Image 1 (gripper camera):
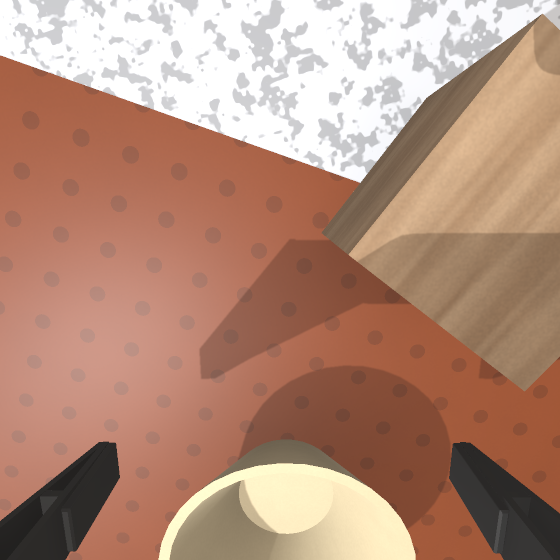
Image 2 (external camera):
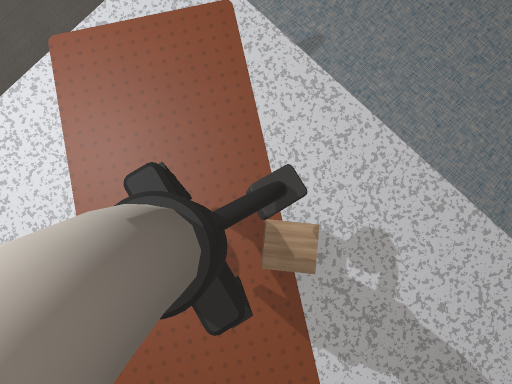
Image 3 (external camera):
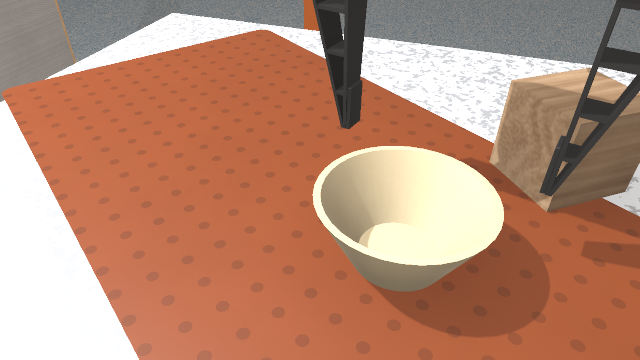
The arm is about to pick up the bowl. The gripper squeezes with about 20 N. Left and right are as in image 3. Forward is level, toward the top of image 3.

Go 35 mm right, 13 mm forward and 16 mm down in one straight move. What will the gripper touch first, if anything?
Nothing
